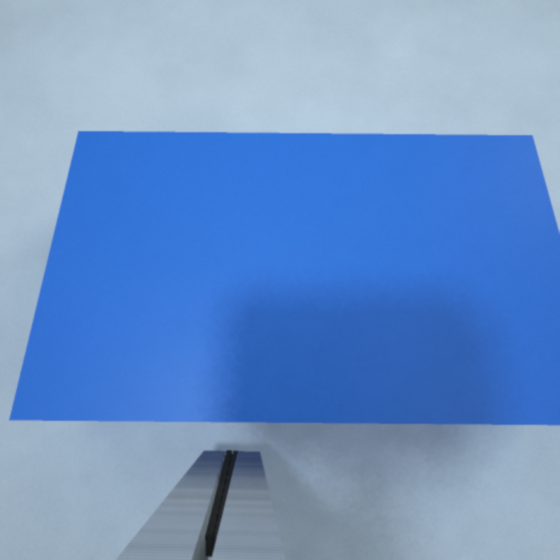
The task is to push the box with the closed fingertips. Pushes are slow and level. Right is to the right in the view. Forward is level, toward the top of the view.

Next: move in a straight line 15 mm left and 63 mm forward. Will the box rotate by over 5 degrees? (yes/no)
yes
